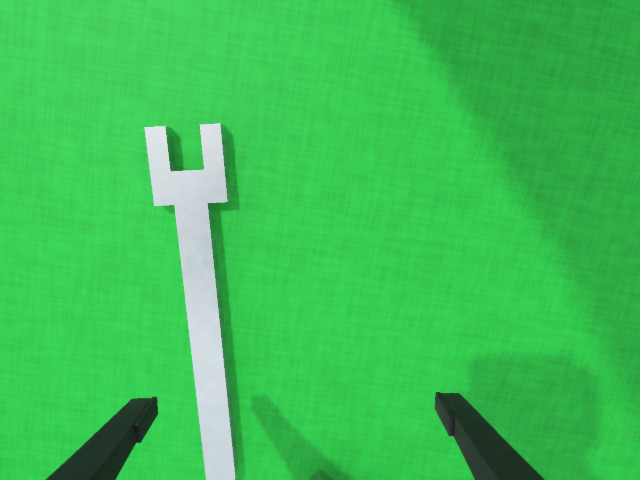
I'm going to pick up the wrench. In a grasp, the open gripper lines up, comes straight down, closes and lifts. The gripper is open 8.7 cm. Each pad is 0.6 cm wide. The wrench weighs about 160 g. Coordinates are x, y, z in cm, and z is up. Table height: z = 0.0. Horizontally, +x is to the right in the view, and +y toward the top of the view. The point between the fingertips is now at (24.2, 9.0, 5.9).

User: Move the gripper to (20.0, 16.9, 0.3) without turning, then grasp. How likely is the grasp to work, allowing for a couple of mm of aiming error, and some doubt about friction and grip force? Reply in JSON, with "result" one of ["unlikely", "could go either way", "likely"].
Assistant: {"result": "likely"}
